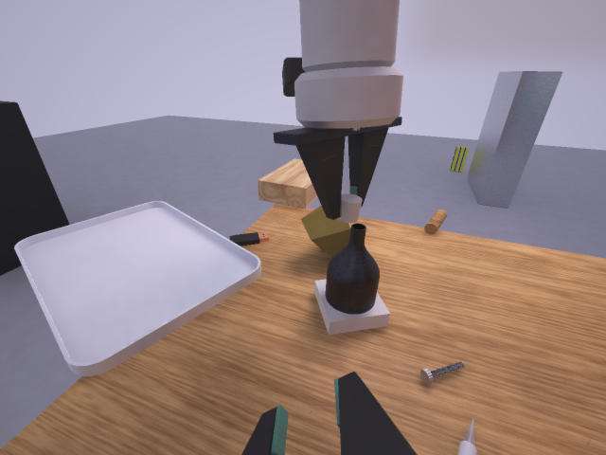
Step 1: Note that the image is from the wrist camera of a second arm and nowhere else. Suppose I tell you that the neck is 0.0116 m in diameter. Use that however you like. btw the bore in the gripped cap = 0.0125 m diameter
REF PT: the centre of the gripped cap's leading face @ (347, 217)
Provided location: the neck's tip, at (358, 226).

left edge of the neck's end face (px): (351, 225)
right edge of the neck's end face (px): (366, 227)
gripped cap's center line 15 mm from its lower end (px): (350, 199)
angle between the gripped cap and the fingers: 9 degrees
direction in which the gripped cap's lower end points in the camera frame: [-0.09, 0.87, 0.49]
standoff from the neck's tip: 8.2 mm
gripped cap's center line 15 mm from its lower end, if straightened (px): (348, 199)
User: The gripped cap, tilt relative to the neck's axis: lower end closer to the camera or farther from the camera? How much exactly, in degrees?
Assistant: 0 degrees
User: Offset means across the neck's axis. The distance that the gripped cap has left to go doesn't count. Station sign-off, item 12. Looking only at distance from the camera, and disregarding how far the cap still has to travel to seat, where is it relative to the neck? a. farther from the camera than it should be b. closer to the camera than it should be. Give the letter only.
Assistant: b
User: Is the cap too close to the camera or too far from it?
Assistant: Too close
